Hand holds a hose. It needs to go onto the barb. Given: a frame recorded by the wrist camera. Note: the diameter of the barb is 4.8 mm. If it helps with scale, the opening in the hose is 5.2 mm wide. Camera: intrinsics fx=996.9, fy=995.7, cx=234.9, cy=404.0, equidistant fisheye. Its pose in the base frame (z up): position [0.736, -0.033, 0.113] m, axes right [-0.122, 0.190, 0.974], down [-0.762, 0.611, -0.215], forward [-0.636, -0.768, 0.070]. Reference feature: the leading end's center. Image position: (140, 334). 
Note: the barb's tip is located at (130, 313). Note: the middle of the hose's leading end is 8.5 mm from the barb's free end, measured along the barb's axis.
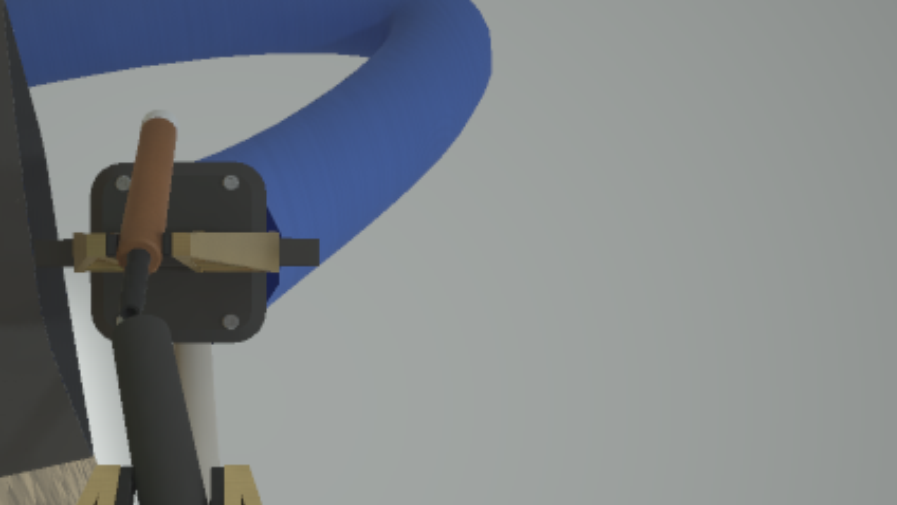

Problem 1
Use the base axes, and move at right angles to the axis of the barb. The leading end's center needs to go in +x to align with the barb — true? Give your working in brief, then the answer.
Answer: Move right ≈ -2.3 mm, along [-0.29, 0.18, 0.94]
Move away from the camera ≈ 1.7 mm, along [-0.96, -0.06, -0.29]
x: -2.3 × -0.29 + 1.7 × -0.96 = -1.0 mm
So: No
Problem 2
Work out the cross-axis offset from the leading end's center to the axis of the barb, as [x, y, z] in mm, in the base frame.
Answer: [-1.0, -0.5, -2.6]
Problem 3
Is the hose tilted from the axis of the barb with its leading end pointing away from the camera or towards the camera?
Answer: Towards
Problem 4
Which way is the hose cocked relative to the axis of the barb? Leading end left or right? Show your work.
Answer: Leading end at (140, 334)
30 mm back along its center line: (167, 474)
If it were straight, that would be at (125, 455)
The difference has a component of 45.1 px right
At about 6.75 px/mm, that's 45.1 / 6.75 = 6.7 mm
Its back end leans asin(6.7 / 30) = 13° that way, so its leading end points left
So: Left
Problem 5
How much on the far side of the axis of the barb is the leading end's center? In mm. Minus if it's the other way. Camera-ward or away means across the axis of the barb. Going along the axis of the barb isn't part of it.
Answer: -1.7
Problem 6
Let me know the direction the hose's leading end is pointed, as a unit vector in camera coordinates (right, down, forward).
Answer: [-0.20, -0.74, 0.64]
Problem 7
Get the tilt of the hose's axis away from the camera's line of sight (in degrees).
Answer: 45
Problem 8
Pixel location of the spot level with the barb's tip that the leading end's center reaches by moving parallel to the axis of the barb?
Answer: (144, 306)
